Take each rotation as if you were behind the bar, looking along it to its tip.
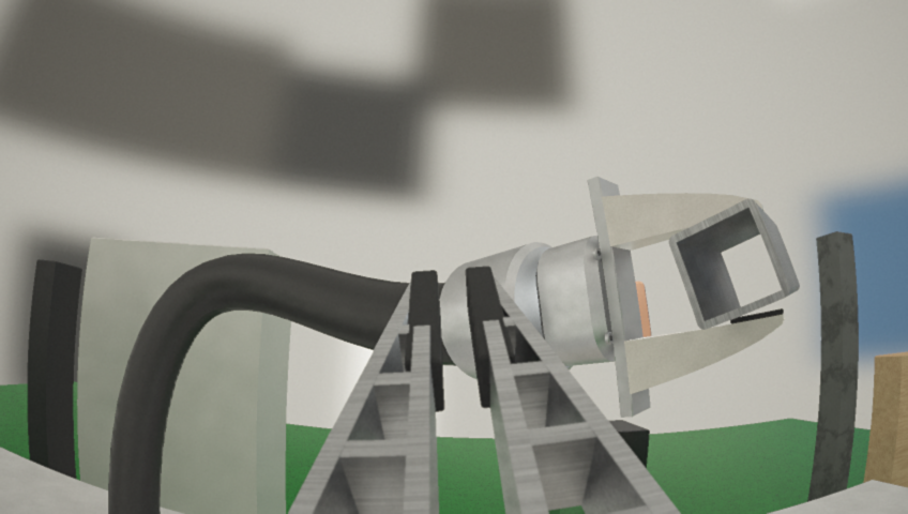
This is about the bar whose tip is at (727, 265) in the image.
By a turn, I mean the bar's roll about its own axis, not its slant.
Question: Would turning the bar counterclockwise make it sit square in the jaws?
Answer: yes
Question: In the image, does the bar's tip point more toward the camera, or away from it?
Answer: toward
